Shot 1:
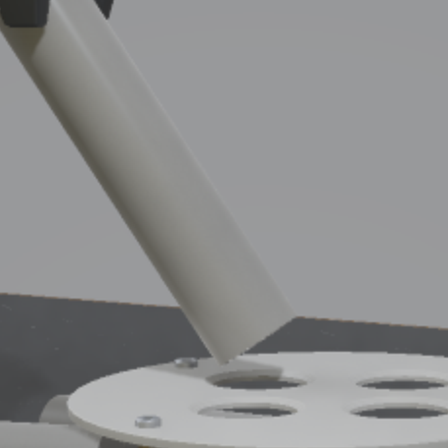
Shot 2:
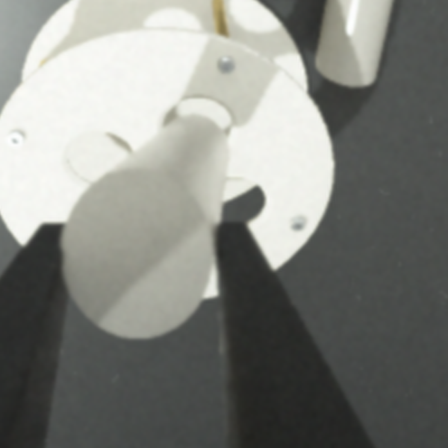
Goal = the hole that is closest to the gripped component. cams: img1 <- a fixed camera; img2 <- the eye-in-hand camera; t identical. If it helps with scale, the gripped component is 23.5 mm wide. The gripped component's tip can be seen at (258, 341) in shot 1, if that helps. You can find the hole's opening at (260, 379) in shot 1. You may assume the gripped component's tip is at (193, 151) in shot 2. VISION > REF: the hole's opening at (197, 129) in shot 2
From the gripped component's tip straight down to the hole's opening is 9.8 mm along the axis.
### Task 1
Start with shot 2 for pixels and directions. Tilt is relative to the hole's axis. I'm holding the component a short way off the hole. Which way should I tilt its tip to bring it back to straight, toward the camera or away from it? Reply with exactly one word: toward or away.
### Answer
toward
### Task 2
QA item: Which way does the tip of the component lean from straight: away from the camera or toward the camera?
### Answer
The tip leans 34° away from the camera.
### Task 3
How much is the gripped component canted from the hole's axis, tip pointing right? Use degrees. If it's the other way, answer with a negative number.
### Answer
5
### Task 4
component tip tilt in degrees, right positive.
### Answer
5
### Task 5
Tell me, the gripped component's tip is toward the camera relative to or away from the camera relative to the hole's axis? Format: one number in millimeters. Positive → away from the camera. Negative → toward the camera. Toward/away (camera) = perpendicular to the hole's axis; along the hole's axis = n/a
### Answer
0
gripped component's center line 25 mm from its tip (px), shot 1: (203, 256)
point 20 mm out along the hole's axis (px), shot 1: (259, 299)
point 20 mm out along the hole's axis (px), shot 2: (199, 173)
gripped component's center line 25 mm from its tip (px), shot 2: (186, 164)
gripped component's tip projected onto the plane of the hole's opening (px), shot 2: (193, 130)
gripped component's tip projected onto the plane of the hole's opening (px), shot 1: (259, 380)
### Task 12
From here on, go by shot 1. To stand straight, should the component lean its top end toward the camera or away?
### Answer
toward
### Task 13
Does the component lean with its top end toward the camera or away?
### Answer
away
